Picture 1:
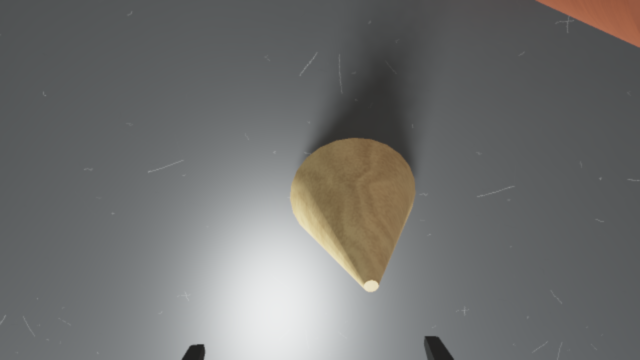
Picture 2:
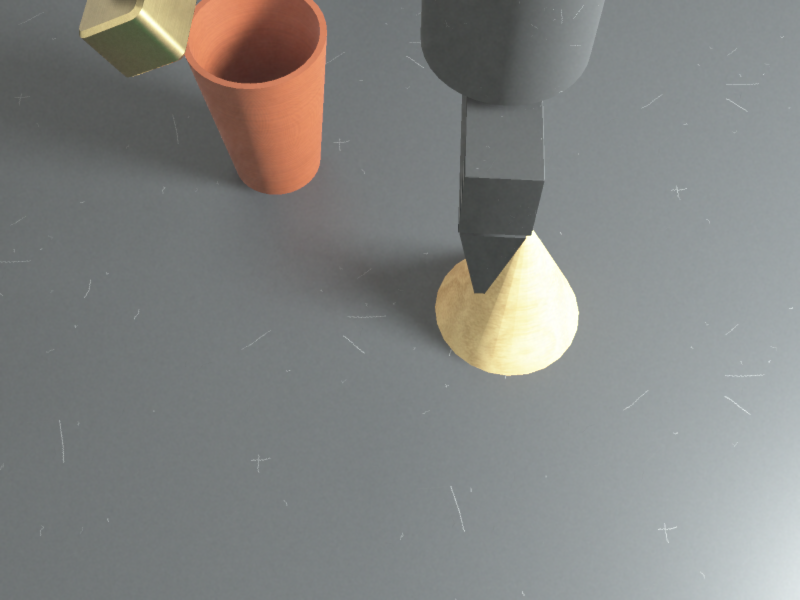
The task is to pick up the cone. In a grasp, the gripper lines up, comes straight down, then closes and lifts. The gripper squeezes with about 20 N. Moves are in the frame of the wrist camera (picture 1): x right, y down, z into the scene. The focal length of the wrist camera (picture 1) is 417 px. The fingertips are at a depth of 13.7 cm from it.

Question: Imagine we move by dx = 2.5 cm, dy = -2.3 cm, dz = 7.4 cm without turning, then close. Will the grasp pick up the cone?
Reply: No

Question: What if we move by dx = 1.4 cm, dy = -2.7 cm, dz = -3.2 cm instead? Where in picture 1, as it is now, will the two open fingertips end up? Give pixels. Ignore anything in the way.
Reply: [226, 290] and [511, 281]

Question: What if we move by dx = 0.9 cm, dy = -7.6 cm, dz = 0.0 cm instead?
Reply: [233, 115] and [452, 110]
